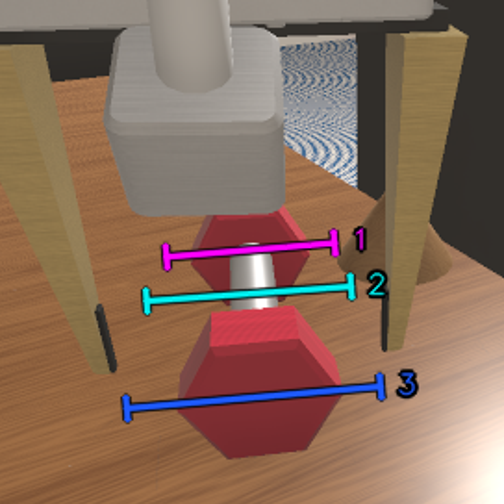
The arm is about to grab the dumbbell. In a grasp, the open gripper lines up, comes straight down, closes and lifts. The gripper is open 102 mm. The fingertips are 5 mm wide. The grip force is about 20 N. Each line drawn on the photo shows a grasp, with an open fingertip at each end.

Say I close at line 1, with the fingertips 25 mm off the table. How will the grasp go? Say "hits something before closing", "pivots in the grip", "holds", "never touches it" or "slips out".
pivots in the grip
